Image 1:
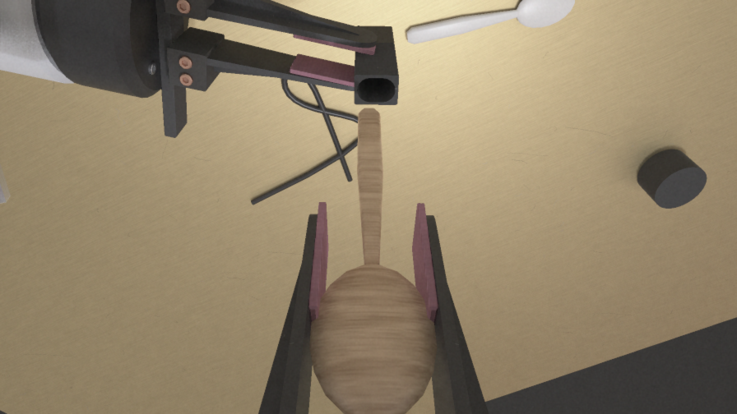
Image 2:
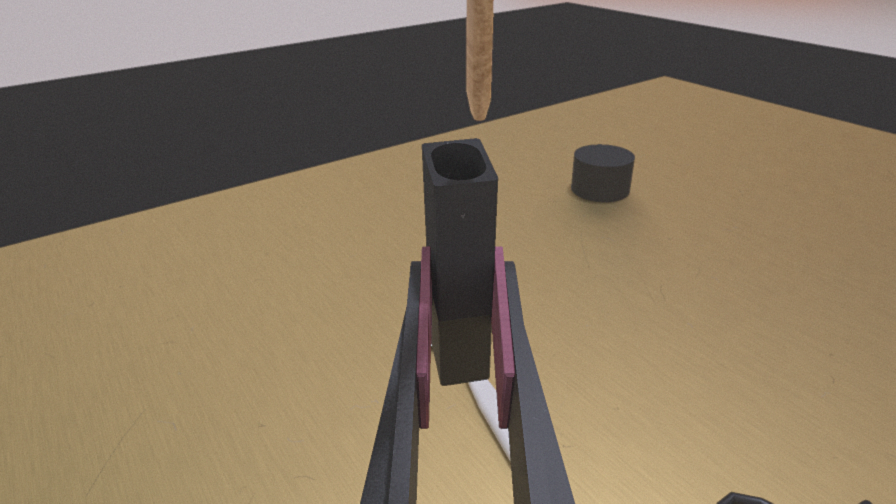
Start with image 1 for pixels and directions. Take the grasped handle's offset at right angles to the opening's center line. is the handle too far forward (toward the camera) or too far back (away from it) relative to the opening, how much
too far back, 3.1 mm
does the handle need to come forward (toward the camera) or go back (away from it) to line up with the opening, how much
forward, 3.1 mm
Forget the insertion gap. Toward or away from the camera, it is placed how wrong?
Too far away from the camera
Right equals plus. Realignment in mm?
3.1 mm
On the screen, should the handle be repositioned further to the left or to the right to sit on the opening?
It should be repositioned further to the right.
